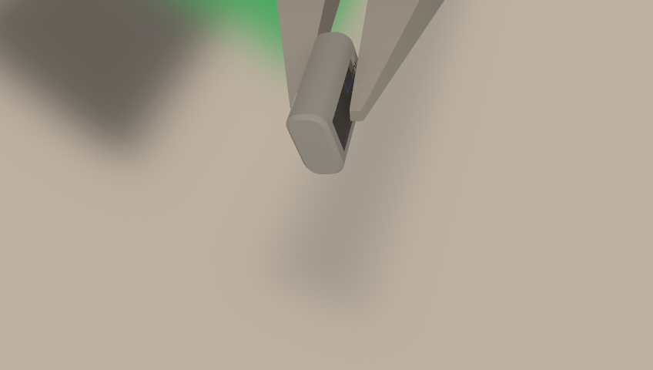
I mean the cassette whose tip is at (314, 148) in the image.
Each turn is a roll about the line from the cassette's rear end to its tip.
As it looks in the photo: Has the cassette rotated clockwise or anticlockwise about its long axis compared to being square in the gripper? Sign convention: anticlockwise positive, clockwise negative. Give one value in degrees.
11.9

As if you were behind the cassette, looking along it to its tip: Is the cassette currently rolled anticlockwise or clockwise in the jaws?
Clockwise

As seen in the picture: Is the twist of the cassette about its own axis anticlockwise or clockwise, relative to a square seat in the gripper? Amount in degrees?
Anticlockwise, 11.9 deg
